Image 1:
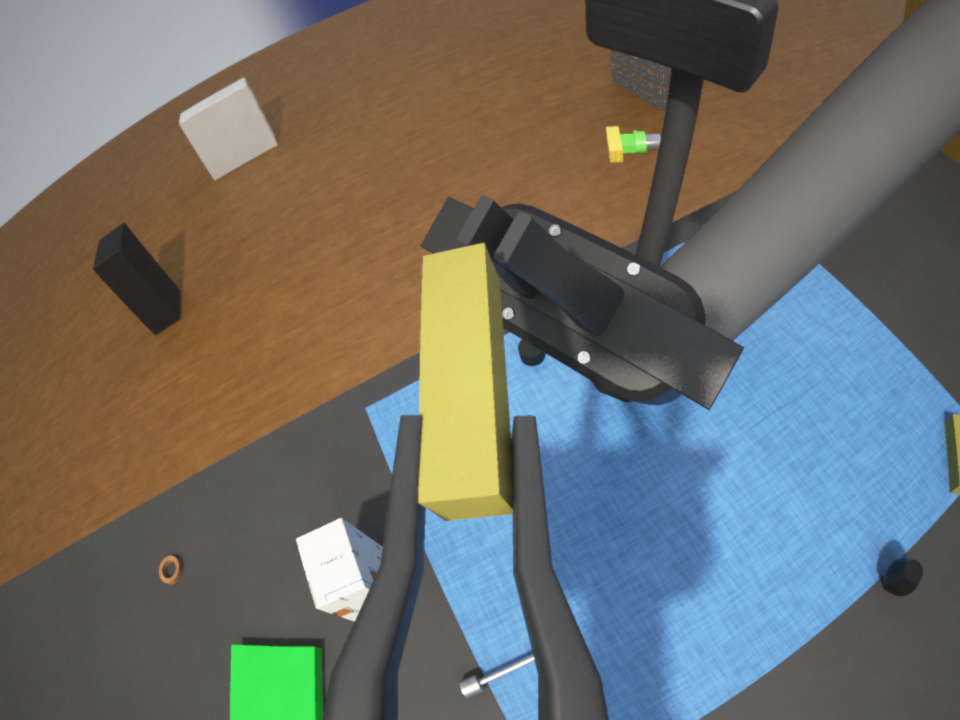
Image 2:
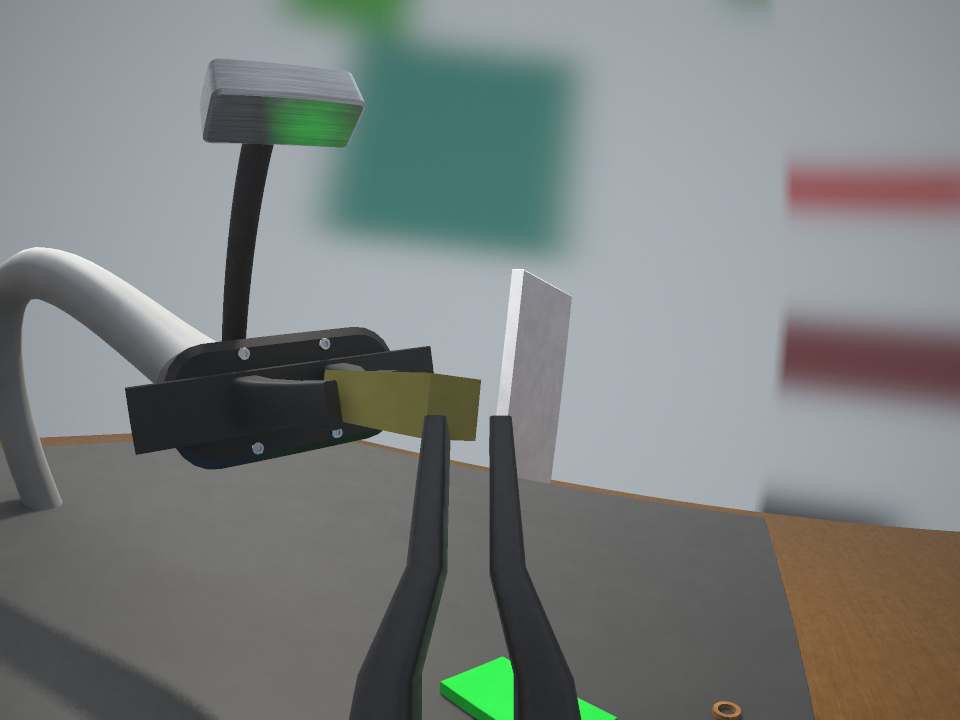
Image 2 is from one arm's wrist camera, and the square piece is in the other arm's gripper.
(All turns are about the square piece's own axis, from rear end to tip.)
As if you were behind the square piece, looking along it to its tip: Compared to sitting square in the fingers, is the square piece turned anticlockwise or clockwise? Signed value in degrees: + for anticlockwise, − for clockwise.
14
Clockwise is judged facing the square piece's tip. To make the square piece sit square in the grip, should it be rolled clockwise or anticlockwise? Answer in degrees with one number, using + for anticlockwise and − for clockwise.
14
